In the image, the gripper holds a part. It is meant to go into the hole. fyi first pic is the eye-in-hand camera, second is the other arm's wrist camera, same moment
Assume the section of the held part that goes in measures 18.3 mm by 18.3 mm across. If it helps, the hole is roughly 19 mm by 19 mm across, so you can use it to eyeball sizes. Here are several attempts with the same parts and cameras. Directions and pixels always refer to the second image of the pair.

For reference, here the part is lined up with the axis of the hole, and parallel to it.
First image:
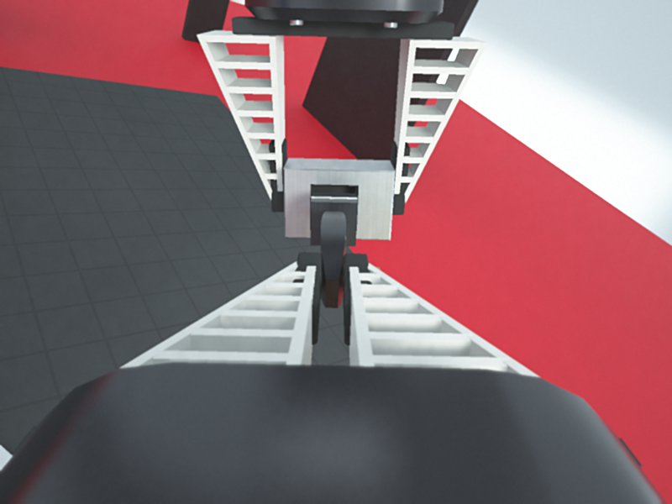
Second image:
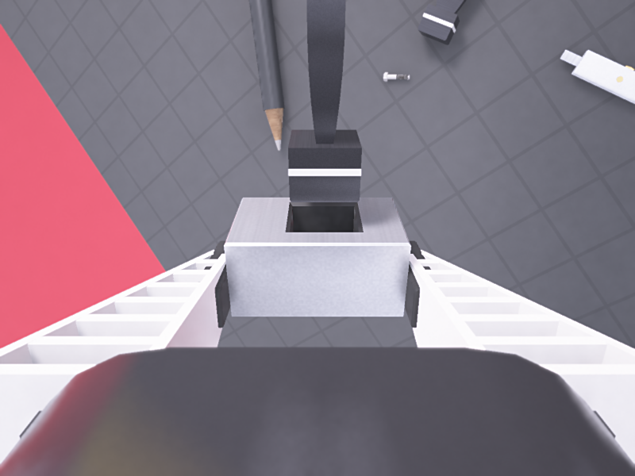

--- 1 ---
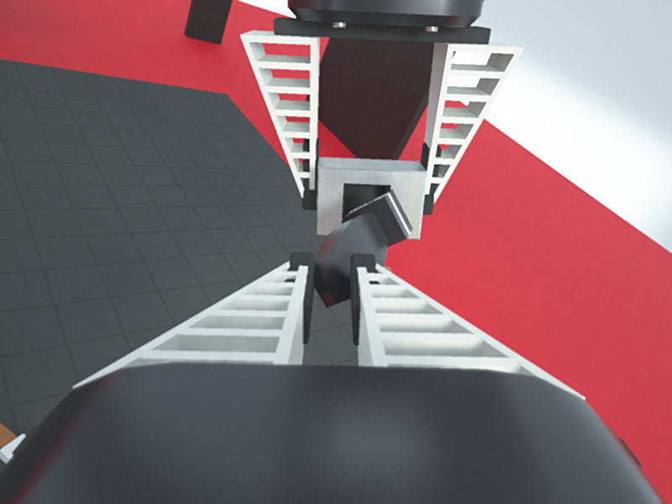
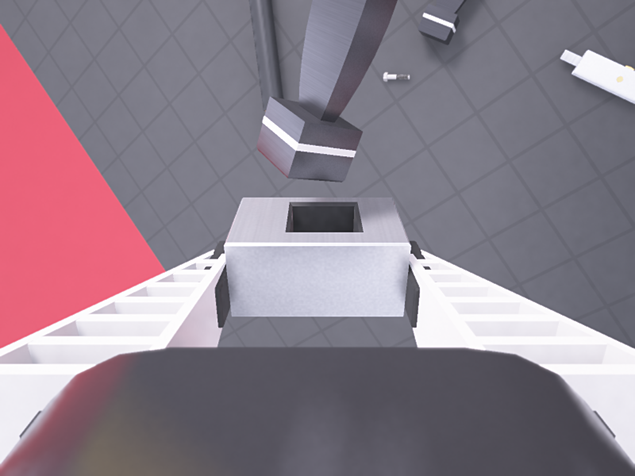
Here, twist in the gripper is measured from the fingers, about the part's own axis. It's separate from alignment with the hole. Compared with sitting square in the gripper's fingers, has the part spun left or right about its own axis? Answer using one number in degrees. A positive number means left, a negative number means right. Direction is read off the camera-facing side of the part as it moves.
-31.8
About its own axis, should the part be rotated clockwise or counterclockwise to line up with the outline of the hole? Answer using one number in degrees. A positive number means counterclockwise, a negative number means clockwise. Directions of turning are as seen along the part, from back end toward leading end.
-32.8
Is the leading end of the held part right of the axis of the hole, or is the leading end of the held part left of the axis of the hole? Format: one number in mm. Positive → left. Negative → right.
6.8
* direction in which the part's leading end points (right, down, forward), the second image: [-0.31, 0.84, 0.44]
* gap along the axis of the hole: 15.1 mm

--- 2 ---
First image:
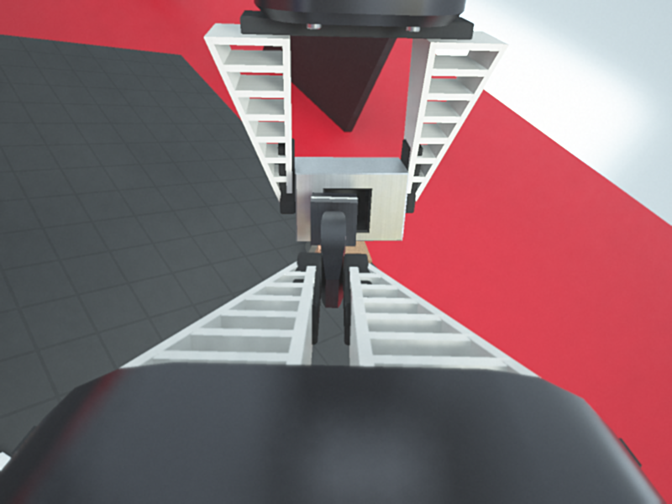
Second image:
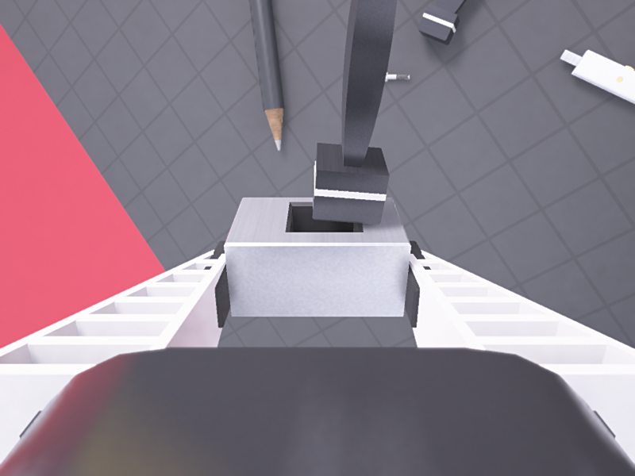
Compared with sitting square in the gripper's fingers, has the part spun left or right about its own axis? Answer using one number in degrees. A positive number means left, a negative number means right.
0.0
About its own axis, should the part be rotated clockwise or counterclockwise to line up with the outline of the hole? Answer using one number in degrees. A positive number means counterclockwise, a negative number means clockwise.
0.0
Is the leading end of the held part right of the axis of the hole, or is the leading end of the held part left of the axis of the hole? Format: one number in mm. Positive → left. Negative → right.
-5.9
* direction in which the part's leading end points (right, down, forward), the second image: [-0.08, 0.83, 0.55]
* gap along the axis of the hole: 3.2 mm
